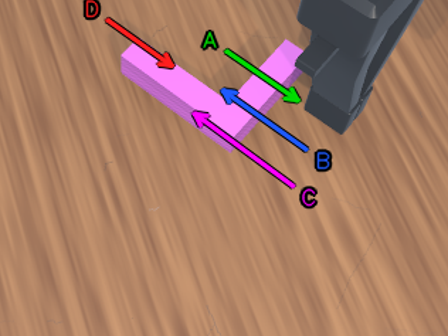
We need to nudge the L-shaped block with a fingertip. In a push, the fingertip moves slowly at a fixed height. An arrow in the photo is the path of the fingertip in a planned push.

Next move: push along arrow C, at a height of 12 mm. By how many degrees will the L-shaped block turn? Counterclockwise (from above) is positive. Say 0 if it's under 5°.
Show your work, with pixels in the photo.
The push goes from [292, 185] to [194, 113].
In the photo, it goes mostly left.
The center of mass is at [217, 91].
The push's line passes below the center of mass.
Pushing left, below the center of mass, turns it clockwise.
Answer: -32
